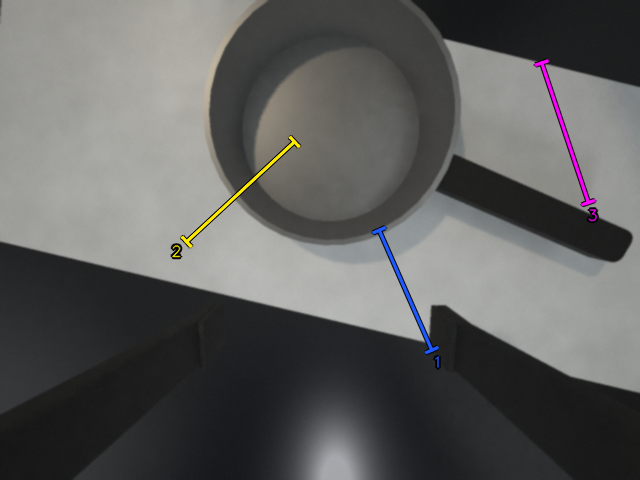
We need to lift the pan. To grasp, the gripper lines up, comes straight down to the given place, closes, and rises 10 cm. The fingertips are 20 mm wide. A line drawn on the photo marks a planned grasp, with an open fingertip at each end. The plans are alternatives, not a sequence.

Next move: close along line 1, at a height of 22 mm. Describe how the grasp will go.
A finger hits the pan on the way in.

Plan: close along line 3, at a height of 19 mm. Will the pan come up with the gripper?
No.
